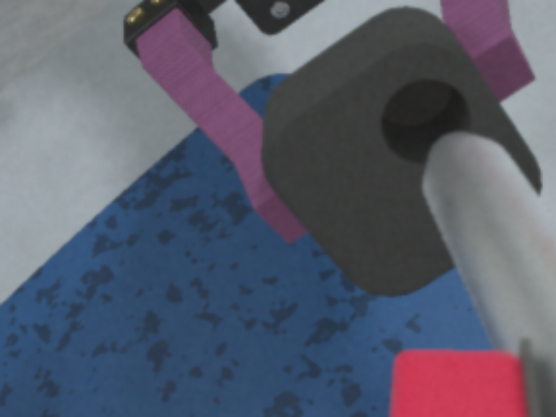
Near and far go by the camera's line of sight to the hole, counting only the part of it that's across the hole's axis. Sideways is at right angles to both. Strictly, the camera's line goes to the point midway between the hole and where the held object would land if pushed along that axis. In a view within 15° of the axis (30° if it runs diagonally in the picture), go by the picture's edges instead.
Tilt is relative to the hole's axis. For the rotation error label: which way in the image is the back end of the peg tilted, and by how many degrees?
Right, 2°
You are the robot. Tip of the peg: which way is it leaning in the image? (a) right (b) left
b
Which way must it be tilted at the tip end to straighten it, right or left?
right
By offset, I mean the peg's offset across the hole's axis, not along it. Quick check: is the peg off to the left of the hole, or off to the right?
It's off to the right.
